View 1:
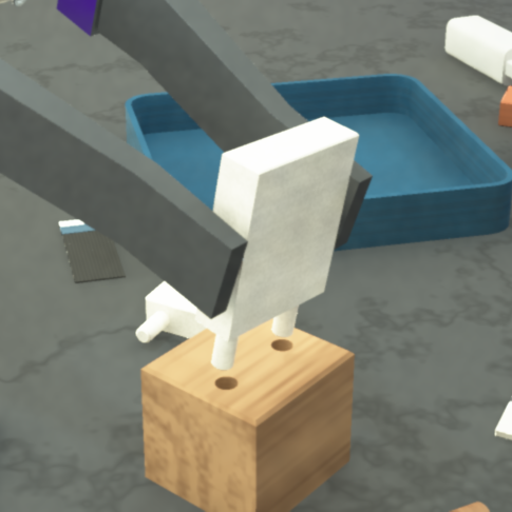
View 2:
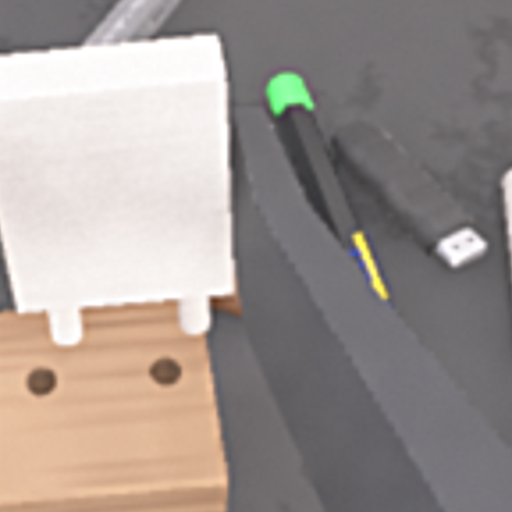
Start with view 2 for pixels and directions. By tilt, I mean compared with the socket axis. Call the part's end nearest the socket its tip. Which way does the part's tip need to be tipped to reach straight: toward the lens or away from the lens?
Away from the lens, by 9°.
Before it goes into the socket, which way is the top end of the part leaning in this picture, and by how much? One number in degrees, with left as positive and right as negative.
4°
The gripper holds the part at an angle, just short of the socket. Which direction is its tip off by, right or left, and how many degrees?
Right, 4 degrees
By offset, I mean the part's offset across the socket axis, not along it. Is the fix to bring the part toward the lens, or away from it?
Toward the lens, 4 mm.
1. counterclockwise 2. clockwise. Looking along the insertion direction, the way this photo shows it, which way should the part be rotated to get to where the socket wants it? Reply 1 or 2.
1
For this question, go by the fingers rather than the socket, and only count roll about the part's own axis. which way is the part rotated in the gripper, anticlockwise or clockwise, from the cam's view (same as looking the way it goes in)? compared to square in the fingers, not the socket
anticlockwise
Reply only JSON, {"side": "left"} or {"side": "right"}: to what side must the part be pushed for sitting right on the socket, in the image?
{"side": "left"}
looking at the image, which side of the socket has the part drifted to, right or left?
right
